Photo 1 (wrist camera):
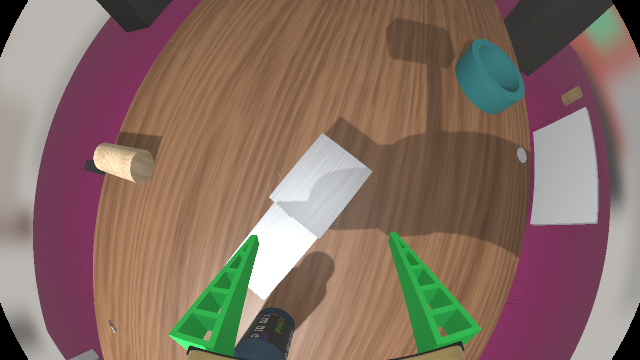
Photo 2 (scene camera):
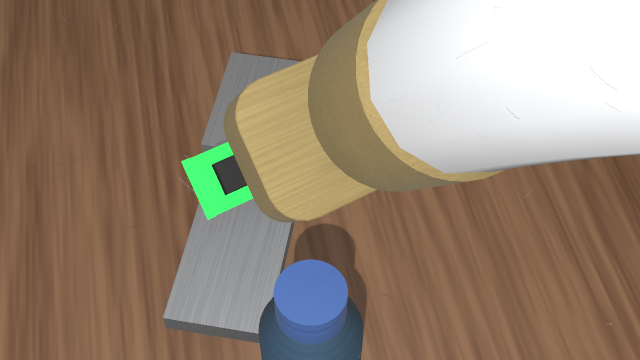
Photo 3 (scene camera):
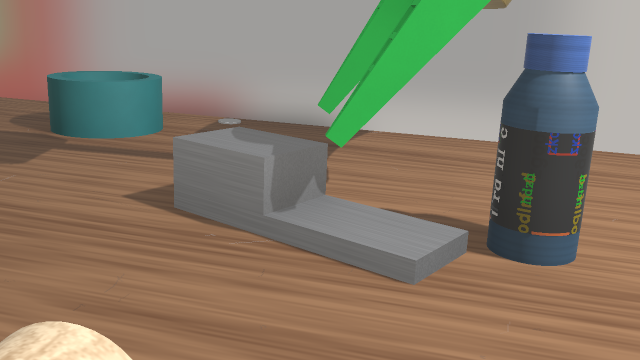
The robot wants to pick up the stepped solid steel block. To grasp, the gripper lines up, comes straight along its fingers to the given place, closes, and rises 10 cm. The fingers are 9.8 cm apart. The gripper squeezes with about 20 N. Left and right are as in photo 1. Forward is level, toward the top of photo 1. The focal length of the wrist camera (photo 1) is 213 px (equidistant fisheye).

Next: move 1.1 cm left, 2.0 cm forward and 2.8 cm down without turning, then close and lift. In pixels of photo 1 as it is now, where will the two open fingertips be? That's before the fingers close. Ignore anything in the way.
[255, 212] and [367, 211]

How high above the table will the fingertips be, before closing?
2.4 cm

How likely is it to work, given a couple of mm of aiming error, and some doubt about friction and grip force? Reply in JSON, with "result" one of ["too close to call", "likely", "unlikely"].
{"result": "unlikely"}

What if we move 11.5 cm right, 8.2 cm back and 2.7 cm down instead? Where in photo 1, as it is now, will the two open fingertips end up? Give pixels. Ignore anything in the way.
[393, 317] and [474, 298]

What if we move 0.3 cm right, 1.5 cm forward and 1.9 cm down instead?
[269, 219] and [386, 217]
